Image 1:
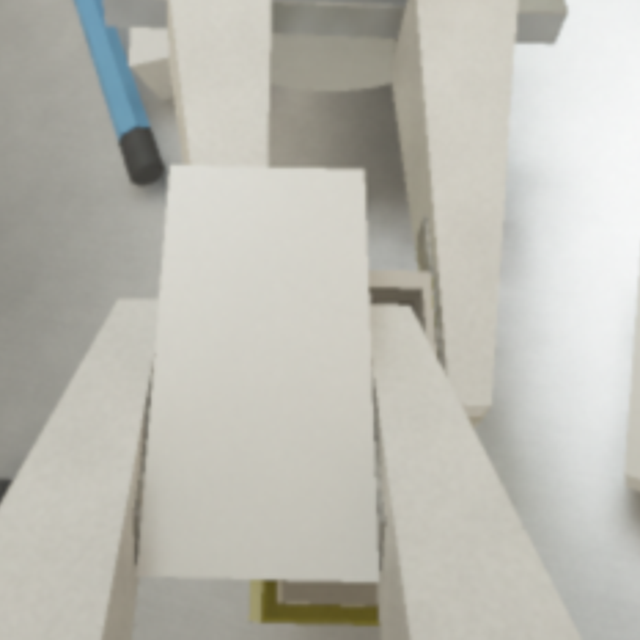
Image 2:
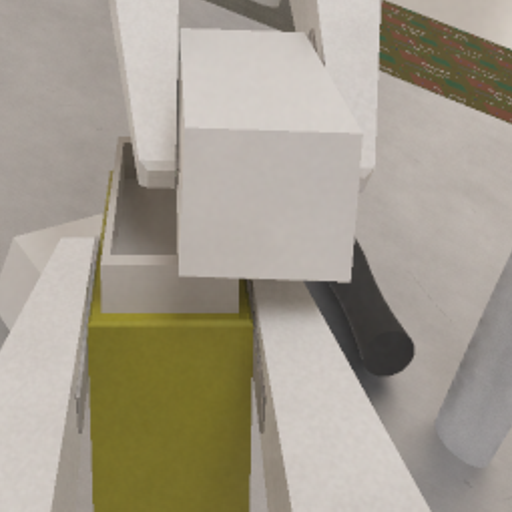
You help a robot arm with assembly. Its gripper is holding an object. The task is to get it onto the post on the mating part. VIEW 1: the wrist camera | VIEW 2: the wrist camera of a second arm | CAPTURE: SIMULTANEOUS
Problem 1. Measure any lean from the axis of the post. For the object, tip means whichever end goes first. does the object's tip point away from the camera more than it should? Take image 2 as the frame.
no
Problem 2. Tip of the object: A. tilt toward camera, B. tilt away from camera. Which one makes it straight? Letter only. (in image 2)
B
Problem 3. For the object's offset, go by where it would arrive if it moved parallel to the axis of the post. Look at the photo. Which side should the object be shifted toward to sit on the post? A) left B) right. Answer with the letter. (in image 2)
A
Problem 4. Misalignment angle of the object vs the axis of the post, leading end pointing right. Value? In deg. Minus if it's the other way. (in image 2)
-2
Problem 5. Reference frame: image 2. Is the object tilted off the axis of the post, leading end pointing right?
no
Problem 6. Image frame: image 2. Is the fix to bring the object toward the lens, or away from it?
Away from the lens, 3.6 mm.
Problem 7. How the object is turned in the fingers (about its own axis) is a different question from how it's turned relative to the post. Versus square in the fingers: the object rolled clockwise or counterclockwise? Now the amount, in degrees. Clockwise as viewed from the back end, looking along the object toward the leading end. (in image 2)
0°
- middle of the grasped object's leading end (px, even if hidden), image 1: (262, 381)
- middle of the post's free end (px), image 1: (363, 421)
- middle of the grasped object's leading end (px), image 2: (247, 197)
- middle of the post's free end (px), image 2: (169, 191)
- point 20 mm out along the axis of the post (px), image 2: (169, 97)
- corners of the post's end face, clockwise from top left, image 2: (118, 136), (220, 136), (239, 264), (100, 265)
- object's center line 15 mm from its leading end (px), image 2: (252, 124)
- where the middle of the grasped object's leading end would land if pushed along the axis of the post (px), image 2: (247, 204)
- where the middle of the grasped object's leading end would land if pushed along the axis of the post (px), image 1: (261, 383)
